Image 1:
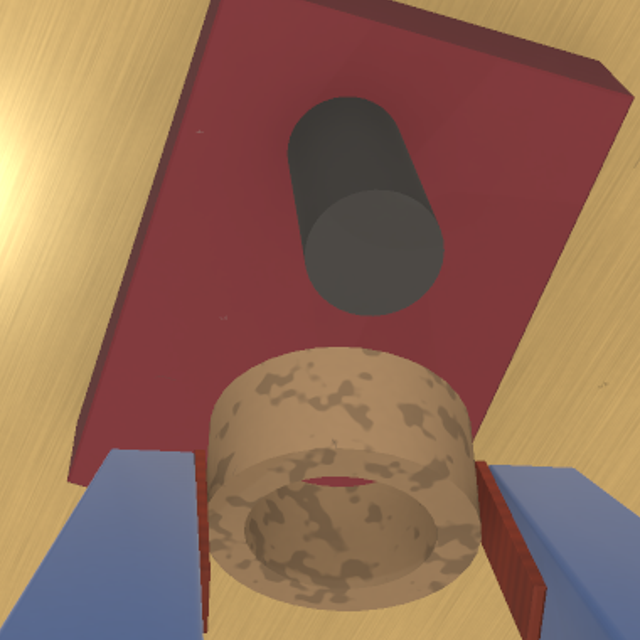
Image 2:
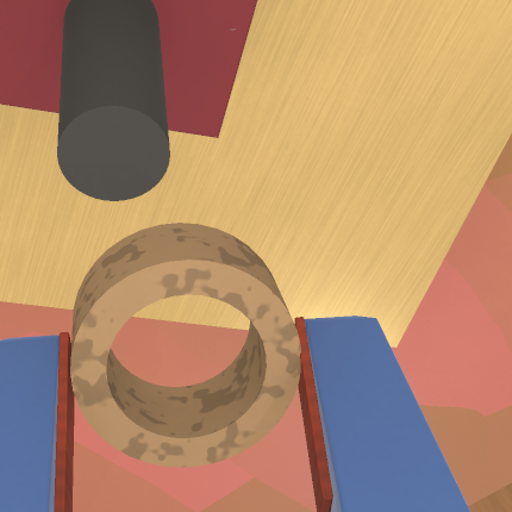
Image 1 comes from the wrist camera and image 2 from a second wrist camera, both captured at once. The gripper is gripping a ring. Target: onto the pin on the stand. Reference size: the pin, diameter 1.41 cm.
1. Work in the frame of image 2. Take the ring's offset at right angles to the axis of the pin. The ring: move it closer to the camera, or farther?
Farther
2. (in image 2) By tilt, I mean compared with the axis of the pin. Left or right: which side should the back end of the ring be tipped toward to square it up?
Left
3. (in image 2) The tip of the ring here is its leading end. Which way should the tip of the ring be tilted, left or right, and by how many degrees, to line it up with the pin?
Right, 2 degrees
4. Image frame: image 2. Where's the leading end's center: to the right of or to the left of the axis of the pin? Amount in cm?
Right, 0.62 cm
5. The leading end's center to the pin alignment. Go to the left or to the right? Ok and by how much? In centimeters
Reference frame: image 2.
Left, 0.62 cm
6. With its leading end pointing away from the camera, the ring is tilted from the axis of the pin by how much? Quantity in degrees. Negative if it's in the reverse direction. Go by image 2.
+20
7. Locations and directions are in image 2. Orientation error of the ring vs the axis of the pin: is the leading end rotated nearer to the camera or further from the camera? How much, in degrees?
Further, 20 deg
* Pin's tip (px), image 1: (374, 254)
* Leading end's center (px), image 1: (338, 432)
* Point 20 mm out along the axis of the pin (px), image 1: (398, 341)
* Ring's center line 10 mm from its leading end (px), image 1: (339, 532)
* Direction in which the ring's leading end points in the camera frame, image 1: [0.13, -0.70, 0.70]
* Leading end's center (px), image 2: (178, 322)
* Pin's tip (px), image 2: (113, 155)
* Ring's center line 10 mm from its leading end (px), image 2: (186, 367)
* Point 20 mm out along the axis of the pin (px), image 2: (115, 260)
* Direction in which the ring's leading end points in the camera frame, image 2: [-0.08, -0.45, 0.89]
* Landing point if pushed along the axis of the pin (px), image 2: (163, 136)
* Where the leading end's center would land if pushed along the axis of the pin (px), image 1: (310, 272)
